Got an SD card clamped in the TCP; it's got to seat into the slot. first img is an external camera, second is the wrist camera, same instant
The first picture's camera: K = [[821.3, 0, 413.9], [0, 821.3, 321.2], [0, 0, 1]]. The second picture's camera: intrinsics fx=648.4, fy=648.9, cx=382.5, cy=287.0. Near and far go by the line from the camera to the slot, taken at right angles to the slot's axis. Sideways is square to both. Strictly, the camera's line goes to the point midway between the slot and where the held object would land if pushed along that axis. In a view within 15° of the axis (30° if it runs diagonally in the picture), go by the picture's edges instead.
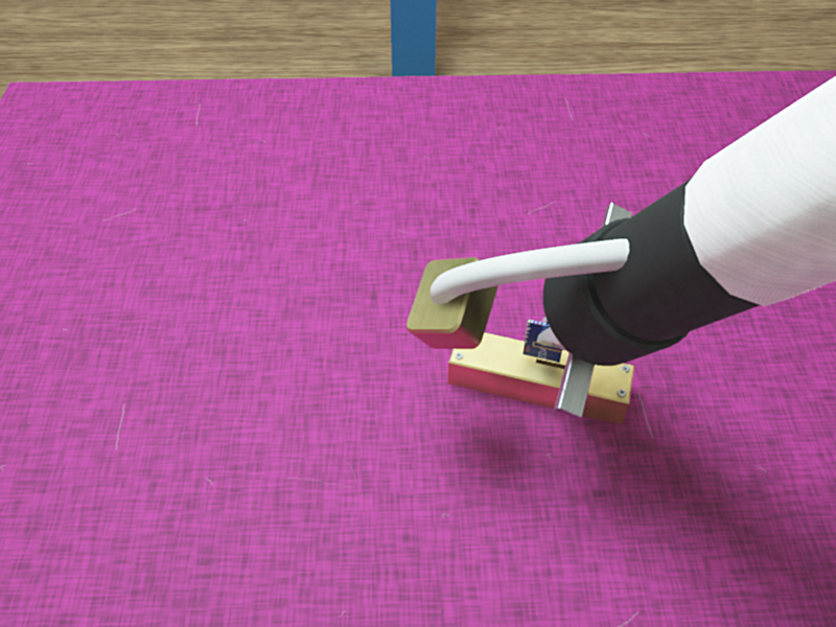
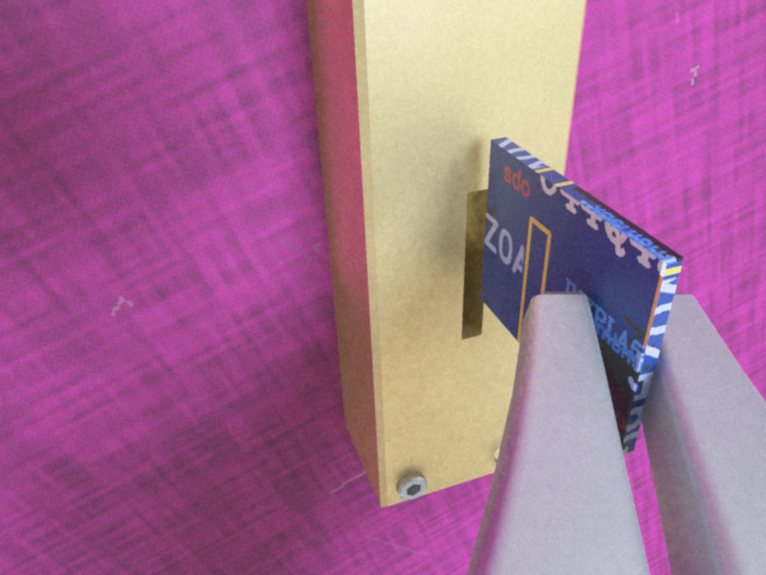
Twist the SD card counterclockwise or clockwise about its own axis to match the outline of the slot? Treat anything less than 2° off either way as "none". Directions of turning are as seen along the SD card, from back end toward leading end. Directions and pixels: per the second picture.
none

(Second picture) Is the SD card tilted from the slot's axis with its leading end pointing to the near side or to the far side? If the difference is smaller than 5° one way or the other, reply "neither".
neither

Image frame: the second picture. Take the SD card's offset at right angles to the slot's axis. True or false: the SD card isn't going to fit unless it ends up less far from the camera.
False

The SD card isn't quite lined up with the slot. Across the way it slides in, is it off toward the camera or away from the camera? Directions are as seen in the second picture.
toward

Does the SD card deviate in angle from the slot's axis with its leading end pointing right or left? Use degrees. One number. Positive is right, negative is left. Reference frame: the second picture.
0

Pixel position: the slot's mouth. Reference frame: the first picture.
(555, 365)

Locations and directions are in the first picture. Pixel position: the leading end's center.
(541, 357)

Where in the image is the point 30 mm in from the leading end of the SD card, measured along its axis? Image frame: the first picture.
(547, 326)

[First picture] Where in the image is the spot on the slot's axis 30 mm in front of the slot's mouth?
(562, 334)

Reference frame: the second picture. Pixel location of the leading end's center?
(491, 223)

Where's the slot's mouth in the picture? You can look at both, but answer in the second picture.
(475, 269)

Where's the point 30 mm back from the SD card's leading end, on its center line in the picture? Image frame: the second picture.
(634, 355)

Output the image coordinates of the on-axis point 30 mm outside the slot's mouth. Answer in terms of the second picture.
(595, 400)

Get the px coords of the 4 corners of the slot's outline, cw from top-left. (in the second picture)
(467, 192), (491, 188), (481, 334), (461, 340)

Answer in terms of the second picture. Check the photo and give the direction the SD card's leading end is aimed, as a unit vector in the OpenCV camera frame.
[-0.33, -0.51, 0.79]

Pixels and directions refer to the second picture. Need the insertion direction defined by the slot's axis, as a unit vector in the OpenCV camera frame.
[-0.33, -0.51, 0.79]

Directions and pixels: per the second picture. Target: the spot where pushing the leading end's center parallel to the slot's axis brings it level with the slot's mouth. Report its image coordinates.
(477, 210)

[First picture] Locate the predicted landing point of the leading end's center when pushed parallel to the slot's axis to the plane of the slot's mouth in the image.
(540, 361)
